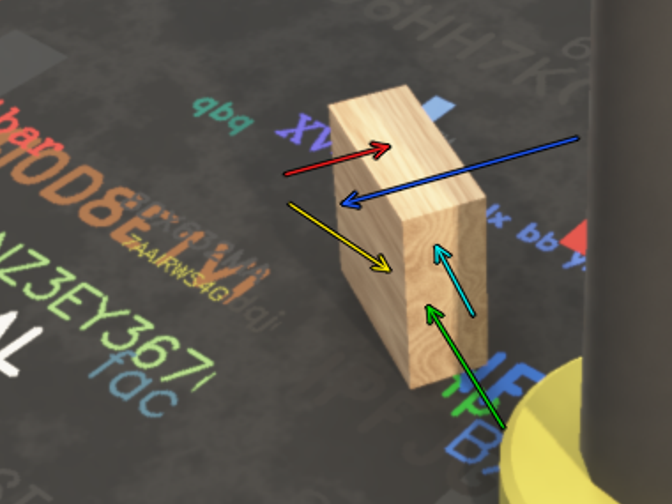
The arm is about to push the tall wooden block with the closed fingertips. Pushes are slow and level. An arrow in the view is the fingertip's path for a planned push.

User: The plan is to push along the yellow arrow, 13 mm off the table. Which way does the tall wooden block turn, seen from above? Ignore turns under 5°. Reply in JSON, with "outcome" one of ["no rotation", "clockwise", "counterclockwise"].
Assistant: {"outcome": "no rotation"}
